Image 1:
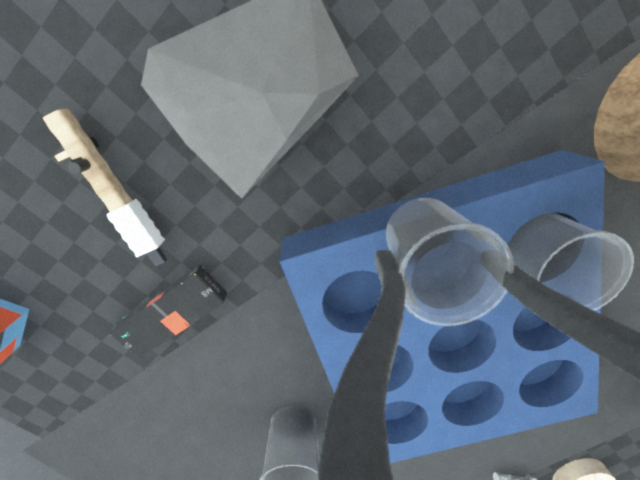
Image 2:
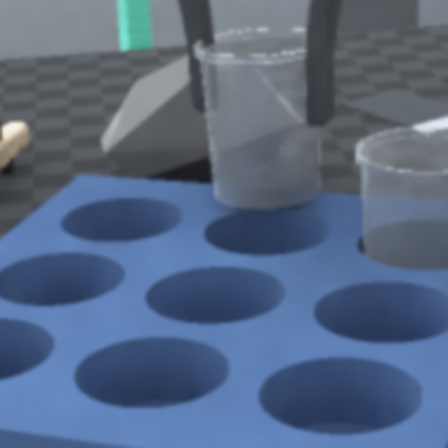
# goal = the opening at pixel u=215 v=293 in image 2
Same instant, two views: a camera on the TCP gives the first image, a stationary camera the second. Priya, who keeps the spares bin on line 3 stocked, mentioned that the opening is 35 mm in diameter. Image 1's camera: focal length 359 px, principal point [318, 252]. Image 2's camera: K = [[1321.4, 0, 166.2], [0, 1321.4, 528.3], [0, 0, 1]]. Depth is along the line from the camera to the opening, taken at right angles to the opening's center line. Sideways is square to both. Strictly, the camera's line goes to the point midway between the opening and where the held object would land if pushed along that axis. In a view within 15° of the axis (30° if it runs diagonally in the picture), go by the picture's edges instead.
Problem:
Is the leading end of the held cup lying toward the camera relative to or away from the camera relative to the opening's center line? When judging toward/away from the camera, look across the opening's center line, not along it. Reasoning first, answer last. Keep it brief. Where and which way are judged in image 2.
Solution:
Image 2: leading end at [267, 192], opening at [215, 293]
Image 1: leading end at [421, 231], opening at [462, 346]
Let g be the gap along the axis, d the offset away from image 2's camera, and s the offset to the right in image 2
s ≈ 14.6 mm
In image 2 it looks 28.3 mm out along the axis: 0.92 g + 0.4 d - 0.01 s = 28.3
In image 1 it looks -48.2 mm out along the axis: 0.72 g - 0.7 d - 0.04 s = -48.2
Solving: g = 0.9 mm, d = 69.0 mm
So: Away
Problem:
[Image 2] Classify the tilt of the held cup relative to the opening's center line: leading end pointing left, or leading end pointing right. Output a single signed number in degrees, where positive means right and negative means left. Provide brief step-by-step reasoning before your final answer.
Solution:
Leading end at [267, 192]
30 mm back along its center line: [263, 86]
If it were straight, that would be at [265, 88]
The difference has a component of 2.0 px left
At about 3.59 px/mm, that's 2.0 / 3.59 = 0.6 mm
Its back end leans asin(0.6 / 30) = 1° that way, so its leading end points right
So: 1
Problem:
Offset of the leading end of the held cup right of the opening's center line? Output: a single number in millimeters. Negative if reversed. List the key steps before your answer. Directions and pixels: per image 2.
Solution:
Leading end at [267, 192], opening at [215, 293]
Gap along the axis ≈ 0.9 mm
Pushed straight in, it lands at [267, 195]
Its miss has a component of 54.0 px right
Scale that way ≈ 3.71 px/mm
Offset = 54.0 / 3.71 = 14.6 mm
So: 14.6
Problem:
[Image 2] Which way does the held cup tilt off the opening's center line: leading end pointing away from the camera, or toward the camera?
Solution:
Toward
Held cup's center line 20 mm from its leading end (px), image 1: [434, 250]
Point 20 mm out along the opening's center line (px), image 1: [479, 375]
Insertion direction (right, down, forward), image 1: [-0.04, -0.43, 0.90]
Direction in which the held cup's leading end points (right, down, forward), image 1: [0.00, -0.41, 0.91]
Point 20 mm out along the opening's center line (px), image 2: [212, 216]
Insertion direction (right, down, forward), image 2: [0.06, 0.83, 0.55]
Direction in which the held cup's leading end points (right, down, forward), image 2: [0.07, 0.85, 0.52]
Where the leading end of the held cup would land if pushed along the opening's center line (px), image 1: [420, 231]
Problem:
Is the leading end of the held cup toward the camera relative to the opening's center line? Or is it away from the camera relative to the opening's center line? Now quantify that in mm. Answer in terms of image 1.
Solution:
Toward, 69.4 mm
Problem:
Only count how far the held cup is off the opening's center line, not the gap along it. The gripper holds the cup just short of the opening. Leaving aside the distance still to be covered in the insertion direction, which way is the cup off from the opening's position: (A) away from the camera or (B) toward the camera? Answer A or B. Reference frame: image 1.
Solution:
B
